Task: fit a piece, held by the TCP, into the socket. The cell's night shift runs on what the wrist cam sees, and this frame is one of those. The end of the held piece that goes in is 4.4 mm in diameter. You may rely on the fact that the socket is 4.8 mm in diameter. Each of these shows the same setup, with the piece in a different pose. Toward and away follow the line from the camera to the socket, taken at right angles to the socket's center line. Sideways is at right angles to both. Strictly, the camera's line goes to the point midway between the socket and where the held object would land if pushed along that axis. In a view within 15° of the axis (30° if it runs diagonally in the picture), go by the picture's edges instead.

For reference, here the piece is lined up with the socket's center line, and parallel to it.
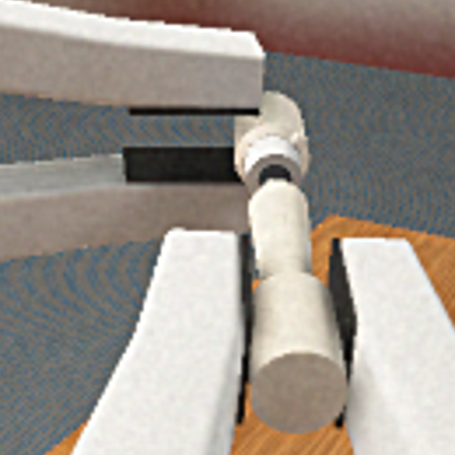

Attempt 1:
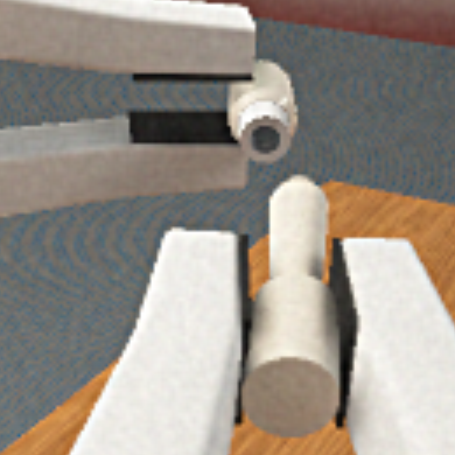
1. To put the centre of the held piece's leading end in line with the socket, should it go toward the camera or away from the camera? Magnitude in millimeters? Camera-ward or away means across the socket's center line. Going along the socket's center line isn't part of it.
Away, 1.7 mm
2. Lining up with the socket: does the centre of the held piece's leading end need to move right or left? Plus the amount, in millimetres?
Left, 4.0 mm

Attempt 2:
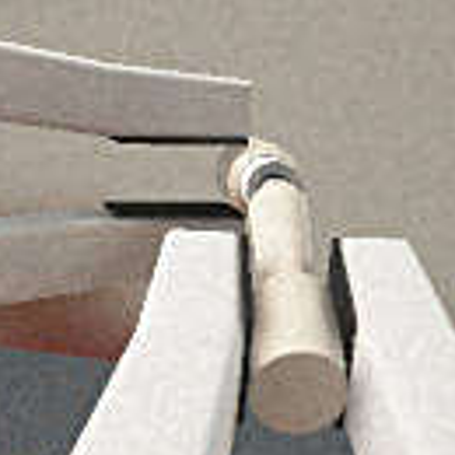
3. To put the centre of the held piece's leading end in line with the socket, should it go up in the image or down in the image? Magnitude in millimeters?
Up, 0.1 mm
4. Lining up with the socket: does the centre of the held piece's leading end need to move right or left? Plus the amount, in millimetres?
0.0 mm

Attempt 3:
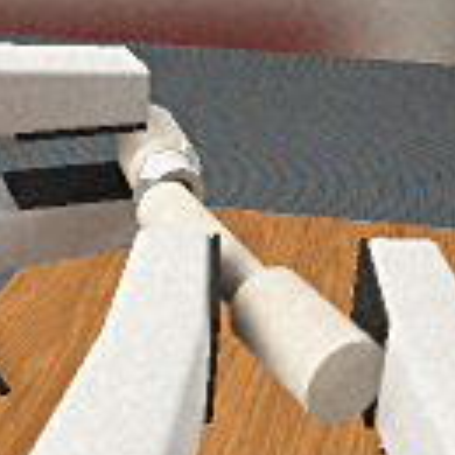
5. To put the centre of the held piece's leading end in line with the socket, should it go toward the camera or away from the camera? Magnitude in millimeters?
Away, 6.0 mm
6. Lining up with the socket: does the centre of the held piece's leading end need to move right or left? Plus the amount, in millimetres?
Right, 3.6 mm
